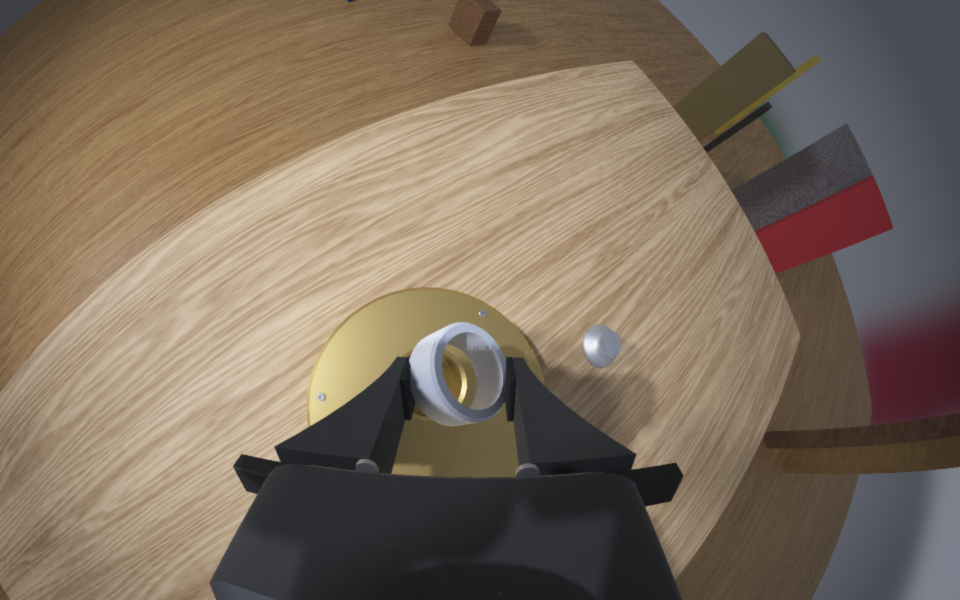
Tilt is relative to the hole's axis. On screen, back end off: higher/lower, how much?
Higher, 10°

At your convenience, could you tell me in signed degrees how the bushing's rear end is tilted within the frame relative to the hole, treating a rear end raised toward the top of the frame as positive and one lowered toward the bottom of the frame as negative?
+10°

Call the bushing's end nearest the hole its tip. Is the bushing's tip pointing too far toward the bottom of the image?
Yes

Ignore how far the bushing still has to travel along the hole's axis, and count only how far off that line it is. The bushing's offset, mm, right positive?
-4.0 mm

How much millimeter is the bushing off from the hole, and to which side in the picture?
4.0 mm to the left

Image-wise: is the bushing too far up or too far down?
Too far up

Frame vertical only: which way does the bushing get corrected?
Toward the bottom

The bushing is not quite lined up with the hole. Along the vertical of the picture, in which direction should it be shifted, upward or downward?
Downward

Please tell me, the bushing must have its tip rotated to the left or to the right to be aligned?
To the right.

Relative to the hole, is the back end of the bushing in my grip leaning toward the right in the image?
Yes
